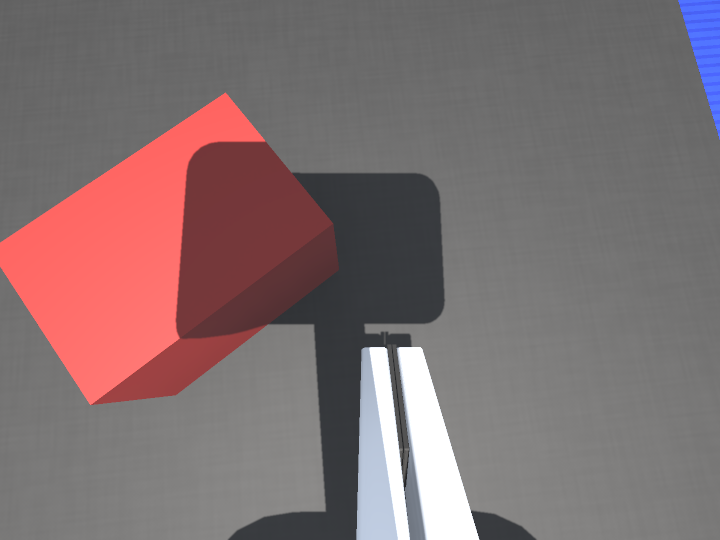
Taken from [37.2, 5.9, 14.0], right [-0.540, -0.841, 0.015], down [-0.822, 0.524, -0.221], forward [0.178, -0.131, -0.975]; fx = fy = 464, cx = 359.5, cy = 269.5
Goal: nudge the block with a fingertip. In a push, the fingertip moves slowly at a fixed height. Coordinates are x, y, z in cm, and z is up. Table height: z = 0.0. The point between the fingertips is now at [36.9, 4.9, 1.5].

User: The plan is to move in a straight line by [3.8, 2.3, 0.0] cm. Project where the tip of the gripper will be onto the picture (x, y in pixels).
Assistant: [244, 289]

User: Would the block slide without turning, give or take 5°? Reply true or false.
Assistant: true
